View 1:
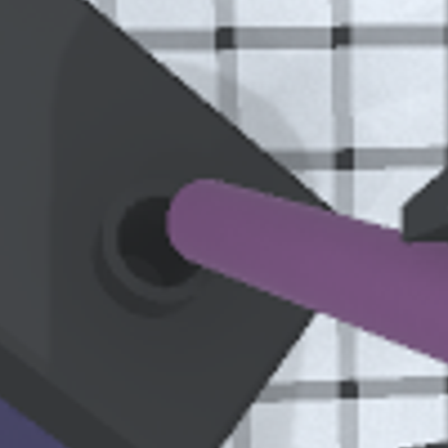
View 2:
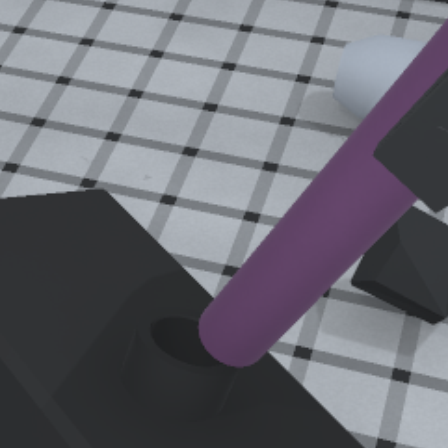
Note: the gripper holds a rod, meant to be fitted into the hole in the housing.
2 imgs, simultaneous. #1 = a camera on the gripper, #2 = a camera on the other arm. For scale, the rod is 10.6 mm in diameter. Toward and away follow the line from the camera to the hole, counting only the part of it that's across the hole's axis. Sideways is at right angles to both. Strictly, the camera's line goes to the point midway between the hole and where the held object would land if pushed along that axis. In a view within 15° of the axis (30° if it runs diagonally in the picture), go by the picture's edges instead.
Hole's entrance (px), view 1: (163, 240)
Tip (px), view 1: (204, 221)
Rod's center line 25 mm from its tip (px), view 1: (293, 251)
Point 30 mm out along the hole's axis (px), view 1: (215, 162)
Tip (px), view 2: (232, 333)
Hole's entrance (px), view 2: (190, 339)
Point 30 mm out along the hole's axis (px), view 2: (262, 161)
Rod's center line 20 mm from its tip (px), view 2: (293, 267)
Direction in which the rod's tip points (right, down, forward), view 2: [-0.23, 0.42, 0.88]
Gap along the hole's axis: 0.25 cm
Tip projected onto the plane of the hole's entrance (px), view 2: (226, 347)
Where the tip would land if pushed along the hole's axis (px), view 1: (200, 227)
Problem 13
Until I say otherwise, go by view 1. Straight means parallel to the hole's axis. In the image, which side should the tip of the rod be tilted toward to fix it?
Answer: Right
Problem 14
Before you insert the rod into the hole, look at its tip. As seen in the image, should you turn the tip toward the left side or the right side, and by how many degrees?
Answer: The right side, 12 degrees
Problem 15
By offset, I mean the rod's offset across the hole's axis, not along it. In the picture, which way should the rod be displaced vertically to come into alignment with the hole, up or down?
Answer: Down
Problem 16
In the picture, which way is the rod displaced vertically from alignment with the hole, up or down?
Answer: Up
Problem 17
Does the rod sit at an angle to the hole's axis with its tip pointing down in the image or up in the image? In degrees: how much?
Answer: 23 degrees up
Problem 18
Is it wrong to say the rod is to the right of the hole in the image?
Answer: No
